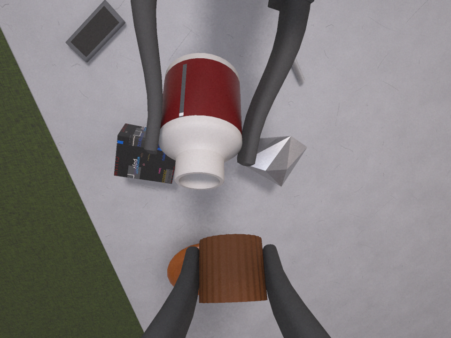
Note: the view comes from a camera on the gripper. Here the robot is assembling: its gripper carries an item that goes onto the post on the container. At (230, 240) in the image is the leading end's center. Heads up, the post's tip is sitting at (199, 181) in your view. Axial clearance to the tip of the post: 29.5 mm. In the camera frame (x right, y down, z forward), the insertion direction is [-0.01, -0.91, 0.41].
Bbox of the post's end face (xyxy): [175, 172, 223, 189]
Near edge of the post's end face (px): (198, 172)
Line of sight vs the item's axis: 80°
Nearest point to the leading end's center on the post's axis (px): (197, 239)
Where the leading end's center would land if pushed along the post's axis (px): (229, 185)
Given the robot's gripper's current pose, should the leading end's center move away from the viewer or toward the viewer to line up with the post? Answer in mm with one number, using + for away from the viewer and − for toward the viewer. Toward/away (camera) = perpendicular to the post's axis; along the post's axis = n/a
-4.7
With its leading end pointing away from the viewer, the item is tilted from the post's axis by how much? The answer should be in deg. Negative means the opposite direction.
2
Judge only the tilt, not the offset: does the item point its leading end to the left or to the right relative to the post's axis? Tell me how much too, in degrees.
2° left
